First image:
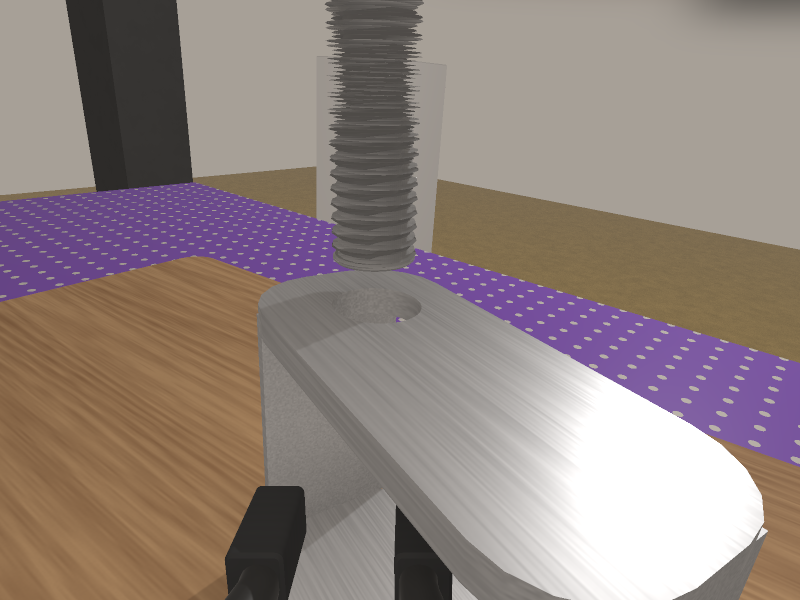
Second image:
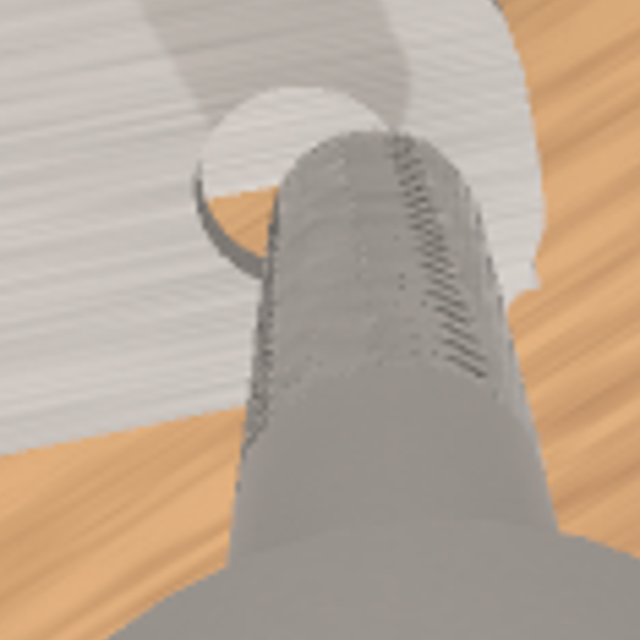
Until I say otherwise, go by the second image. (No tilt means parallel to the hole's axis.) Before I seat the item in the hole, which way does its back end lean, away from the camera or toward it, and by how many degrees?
Toward the camera, by 2.1 degrees.
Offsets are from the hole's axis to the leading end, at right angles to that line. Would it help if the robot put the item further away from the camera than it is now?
No
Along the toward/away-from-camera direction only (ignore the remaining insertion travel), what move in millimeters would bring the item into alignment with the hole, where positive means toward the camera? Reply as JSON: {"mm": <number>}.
{"mm": 1.2}
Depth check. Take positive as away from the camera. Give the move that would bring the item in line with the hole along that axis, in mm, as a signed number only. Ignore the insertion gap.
-1.2
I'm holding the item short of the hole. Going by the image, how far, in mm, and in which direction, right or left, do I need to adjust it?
7.0 mm, left
